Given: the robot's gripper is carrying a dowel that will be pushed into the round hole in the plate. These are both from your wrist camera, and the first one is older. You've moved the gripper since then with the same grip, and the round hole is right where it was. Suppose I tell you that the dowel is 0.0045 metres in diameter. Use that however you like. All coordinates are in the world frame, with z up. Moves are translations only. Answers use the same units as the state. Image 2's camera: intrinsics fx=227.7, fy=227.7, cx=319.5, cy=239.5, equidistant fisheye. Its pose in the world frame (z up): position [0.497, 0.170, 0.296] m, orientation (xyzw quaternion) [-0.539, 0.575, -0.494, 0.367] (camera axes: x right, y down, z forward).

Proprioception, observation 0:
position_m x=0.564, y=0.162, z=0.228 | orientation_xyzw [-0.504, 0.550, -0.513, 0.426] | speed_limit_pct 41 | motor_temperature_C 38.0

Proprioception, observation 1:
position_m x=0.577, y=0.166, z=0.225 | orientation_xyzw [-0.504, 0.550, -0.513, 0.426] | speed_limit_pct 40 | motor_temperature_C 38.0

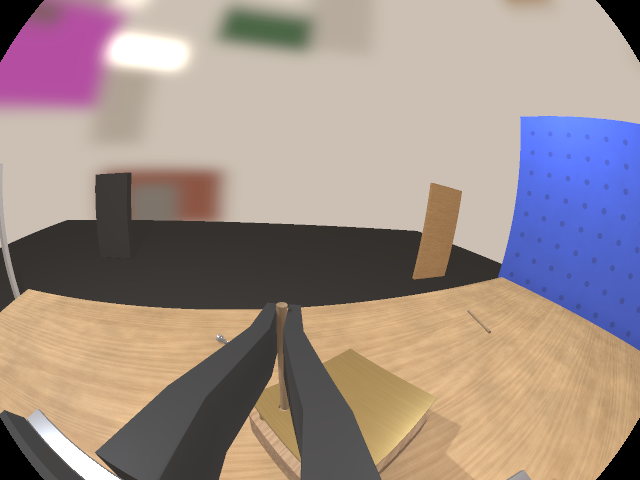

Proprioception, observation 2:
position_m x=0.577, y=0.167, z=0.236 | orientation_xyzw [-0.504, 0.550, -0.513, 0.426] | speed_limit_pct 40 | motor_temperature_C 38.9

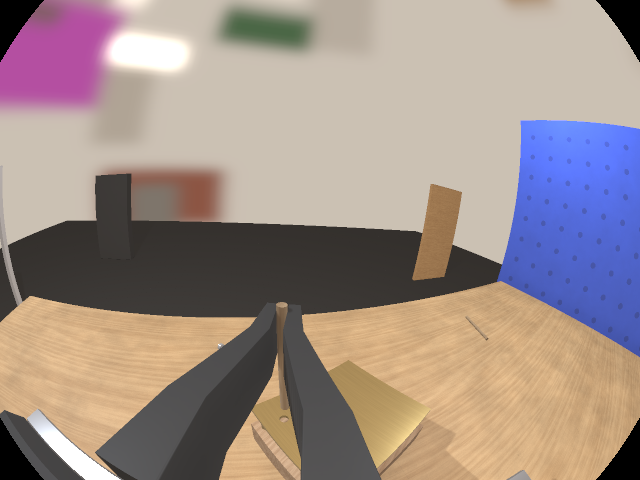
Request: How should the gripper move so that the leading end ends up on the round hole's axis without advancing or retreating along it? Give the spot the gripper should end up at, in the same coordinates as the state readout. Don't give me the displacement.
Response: x=0.577, y=0.168, z=0.236
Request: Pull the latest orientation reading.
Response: [-0.504, 0.550, -0.513, 0.426]
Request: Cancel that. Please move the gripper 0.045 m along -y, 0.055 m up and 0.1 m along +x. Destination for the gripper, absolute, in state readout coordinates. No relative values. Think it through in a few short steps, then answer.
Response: Now at x=0.577, y=0.167, z=0.236
Move by x=0.100, y=-0.045, z=0.055
x: 0.577 + 0.100 = 0.677
y: 0.167 - 0.045 = 0.122
z: 0.236 + 0.055 = 0.291
=> x=0.677, y=0.122, z=0.291
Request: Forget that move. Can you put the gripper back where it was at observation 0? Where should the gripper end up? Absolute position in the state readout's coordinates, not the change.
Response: x=0.564, y=0.162, z=0.228
